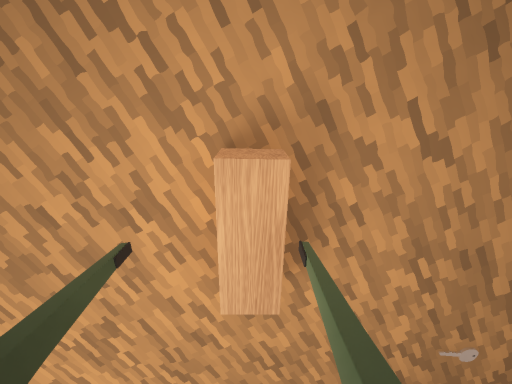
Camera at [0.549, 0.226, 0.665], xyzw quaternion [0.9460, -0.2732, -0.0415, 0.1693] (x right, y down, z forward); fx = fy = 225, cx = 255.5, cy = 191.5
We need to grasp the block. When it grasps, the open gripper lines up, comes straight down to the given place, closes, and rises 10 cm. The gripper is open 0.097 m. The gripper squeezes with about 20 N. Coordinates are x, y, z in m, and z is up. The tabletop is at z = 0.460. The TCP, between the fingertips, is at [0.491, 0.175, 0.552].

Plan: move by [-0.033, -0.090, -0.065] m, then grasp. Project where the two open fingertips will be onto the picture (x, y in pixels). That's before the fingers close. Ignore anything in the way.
[202, 289] and [299, 288]

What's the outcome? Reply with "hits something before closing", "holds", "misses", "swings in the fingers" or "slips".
holds

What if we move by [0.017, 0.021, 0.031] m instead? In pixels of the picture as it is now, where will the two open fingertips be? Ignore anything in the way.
[87, 233] and [324, 232]

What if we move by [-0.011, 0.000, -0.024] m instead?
[137, 233] and [278, 232]

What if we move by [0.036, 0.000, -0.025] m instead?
[192, 199] and [339, 198]

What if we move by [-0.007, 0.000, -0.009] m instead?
[130, 243] and [286, 242]

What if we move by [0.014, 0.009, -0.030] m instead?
[159, 202] and [301, 202]

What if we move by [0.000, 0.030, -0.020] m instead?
[114, 193] and [270, 192]

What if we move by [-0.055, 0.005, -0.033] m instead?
[94, 250] and [223, 249]

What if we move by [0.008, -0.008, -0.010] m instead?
[158, 240] and [312, 239]
